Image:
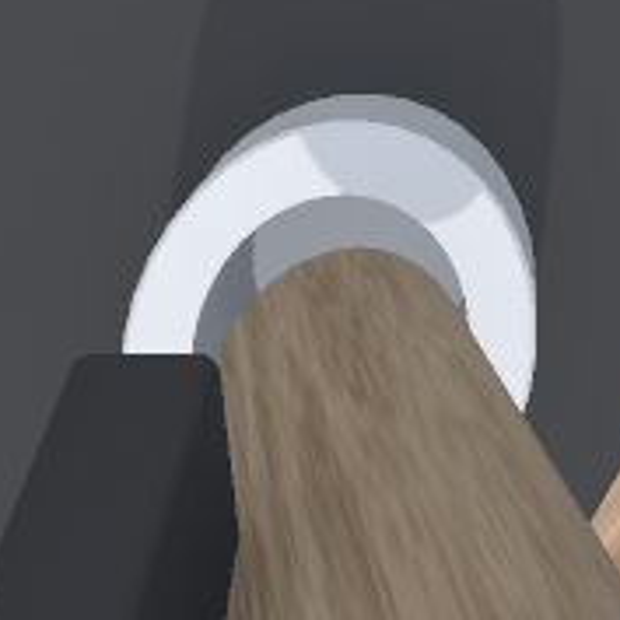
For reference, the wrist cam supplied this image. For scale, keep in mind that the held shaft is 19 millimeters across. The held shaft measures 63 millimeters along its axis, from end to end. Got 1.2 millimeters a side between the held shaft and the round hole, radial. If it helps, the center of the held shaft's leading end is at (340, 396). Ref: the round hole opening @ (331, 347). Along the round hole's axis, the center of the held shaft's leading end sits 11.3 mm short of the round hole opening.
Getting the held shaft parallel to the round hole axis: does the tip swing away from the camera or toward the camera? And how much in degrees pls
toward, 3°
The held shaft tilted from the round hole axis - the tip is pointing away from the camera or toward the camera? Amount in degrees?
away, 3°
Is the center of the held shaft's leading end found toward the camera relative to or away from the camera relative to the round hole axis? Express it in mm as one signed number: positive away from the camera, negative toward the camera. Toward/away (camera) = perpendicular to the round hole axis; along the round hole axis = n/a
-0.6
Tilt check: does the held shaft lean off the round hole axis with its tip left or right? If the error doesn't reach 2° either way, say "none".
left
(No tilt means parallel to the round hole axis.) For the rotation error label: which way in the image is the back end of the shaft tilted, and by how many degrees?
Right, 12°
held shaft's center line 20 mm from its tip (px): (377, 505)
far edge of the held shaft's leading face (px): (294, 550)
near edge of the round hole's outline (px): (378, 199)
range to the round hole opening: 15.6 cm
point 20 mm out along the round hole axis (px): (299, 444)
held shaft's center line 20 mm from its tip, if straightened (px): (306, 512)
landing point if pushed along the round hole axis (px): (355, 345)
